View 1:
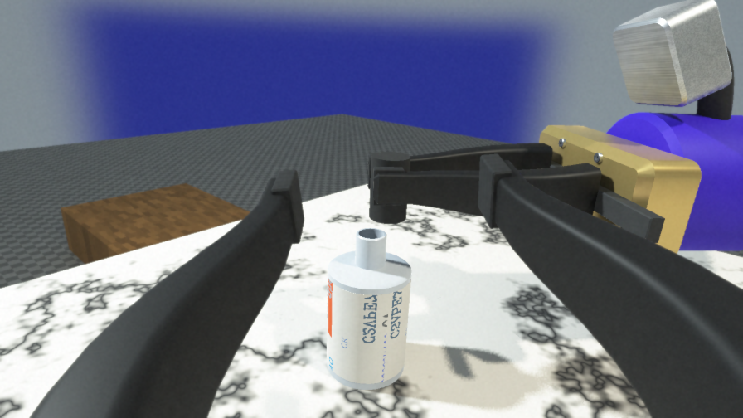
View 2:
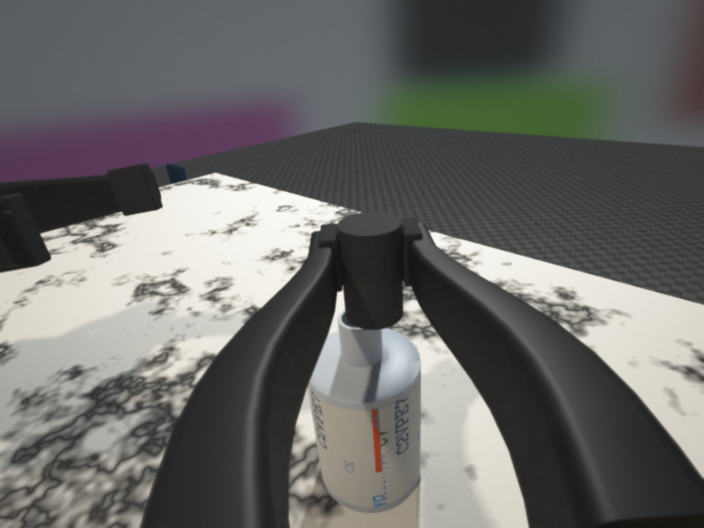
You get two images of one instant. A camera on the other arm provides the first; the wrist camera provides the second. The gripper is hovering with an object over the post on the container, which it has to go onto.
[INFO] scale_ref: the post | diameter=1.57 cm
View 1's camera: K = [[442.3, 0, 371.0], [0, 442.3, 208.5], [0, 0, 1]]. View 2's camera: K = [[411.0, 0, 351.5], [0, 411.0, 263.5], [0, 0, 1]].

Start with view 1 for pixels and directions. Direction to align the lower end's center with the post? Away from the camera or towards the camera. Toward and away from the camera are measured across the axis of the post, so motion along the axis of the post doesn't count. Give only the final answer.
towards

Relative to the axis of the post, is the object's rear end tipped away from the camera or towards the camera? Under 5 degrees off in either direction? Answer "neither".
neither
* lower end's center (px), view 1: (387, 217)
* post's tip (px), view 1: (371, 233)
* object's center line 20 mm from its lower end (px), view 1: (389, 179)
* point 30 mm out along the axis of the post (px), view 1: (373, 176)
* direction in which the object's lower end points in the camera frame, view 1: [-0.04, 0.94, 0.34]
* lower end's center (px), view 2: (374, 313)
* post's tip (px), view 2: (359, 317)
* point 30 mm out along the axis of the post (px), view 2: (353, 240)
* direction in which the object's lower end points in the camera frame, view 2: [0.07, 0.89, 0.45]
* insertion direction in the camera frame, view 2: [0.07, 0.89, 0.45]
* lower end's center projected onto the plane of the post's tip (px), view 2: (375, 330)
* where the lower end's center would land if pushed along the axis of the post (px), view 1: (386, 229)
